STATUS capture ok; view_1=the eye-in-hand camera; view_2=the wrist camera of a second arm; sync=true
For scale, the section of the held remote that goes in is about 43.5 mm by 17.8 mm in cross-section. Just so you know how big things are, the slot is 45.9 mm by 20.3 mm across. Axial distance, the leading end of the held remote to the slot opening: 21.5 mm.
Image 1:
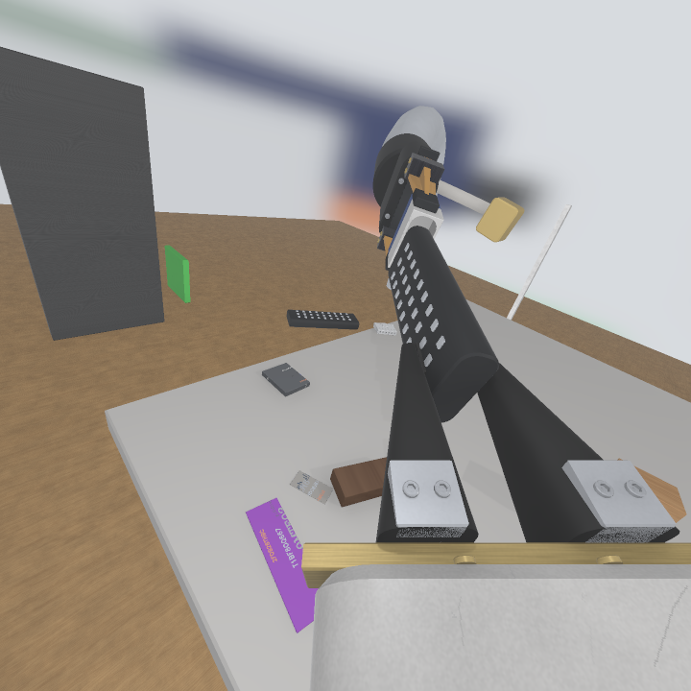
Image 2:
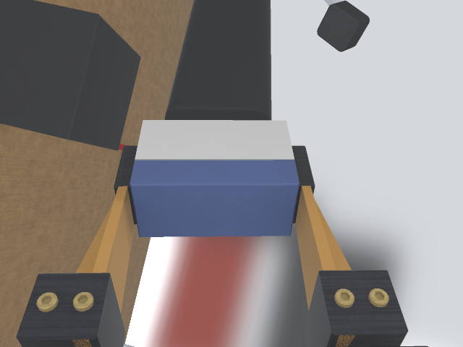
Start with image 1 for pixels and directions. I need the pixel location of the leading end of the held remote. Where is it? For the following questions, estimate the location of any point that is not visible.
x=408, y=255
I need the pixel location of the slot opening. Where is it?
x=414, y=245
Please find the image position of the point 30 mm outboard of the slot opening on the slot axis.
x=416, y=265
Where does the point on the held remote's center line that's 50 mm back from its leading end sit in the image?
x=420, y=291
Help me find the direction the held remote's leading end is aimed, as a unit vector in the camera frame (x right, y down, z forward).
[0.00, -0.65, 0.76]
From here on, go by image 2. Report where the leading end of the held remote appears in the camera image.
x=218, y=125
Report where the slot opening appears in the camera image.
x=215, y=146
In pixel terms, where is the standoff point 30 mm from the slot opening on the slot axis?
x=215, y=101
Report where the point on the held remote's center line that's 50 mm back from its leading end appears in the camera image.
x=225, y=57
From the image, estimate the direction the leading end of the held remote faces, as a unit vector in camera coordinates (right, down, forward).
[-0.05, 0.72, -0.69]
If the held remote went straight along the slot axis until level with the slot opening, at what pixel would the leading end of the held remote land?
x=218, y=159
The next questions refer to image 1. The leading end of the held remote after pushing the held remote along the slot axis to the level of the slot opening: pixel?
x=407, y=241
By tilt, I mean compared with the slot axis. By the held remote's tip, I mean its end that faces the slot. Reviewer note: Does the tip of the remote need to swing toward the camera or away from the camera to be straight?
The tip needs to swing 2° toward the camera.
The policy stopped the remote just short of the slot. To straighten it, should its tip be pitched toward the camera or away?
Its tip should be pitched toward the camera.
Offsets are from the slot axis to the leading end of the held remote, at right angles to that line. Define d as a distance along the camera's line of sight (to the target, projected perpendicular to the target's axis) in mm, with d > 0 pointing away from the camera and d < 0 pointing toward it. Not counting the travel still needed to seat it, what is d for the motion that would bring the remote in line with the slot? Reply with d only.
4.0
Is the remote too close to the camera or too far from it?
Too close
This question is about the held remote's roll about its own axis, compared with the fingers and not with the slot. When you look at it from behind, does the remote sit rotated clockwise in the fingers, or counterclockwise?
clockwise
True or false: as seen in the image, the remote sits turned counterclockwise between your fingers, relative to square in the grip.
False
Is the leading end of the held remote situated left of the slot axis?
Yes
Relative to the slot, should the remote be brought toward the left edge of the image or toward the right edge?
It should be brought toward the right edge.
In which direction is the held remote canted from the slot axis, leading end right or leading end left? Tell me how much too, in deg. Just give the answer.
Left, 7 deg
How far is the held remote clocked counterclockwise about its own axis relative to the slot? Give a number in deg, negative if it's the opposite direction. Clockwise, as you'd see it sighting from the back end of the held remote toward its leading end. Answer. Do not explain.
-3
